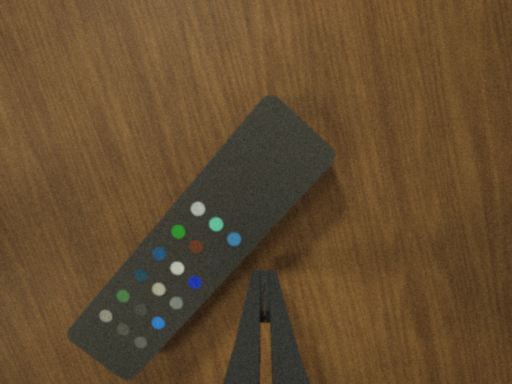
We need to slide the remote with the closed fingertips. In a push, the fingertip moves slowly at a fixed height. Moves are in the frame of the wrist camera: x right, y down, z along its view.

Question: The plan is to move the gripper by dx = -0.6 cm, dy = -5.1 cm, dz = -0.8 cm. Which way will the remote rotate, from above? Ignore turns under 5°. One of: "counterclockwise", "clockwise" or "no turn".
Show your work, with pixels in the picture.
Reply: The push goes from (264, 275) to (252, 184).
In the picture, it goes mostly up.
The center of mass is at (196, 245).
The push's line passes right of the center of mass.
Pushing up, right of the center of mass, turns it counterclockwise.
Answer: counterclockwise
